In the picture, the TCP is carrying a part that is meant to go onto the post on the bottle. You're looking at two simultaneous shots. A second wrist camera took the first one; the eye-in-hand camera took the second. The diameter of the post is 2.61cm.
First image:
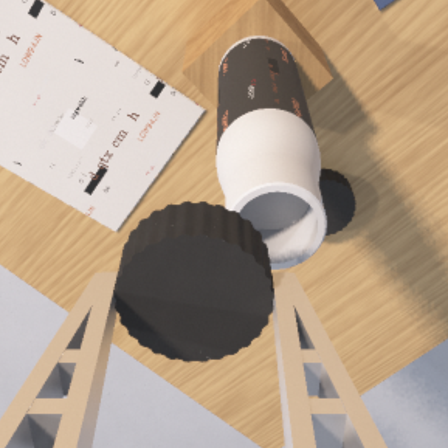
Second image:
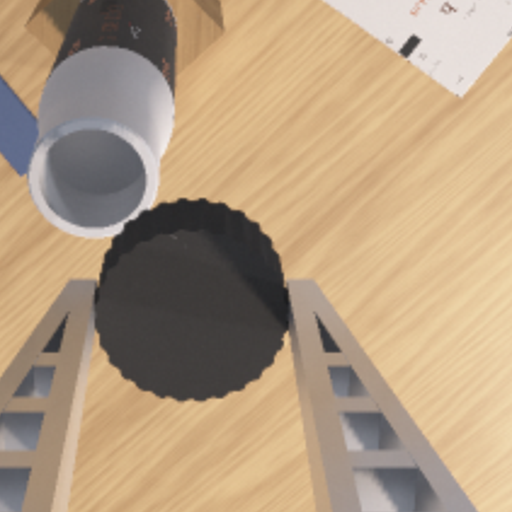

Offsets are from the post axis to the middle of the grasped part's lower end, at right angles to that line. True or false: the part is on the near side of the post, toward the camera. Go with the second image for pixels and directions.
False

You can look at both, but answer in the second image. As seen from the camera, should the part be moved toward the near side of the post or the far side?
near

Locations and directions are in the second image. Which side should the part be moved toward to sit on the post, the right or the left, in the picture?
left

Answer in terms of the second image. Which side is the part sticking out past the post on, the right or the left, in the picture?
right

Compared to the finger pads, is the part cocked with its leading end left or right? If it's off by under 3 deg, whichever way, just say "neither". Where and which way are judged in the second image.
neither
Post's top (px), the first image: [276, 228]
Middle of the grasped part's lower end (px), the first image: [195, 266]
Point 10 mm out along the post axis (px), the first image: [278, 249]
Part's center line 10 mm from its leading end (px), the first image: [194, 293]
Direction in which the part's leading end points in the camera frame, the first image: [0.00, -0.56, 0.83]
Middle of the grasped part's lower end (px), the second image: [191, 281]
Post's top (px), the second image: [92, 179]
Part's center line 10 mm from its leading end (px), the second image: [191, 309]
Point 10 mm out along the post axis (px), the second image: [88, 199]
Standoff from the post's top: 28.8 mm
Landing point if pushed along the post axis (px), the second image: [190, 214]
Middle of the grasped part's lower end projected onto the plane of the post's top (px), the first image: [199, 202]
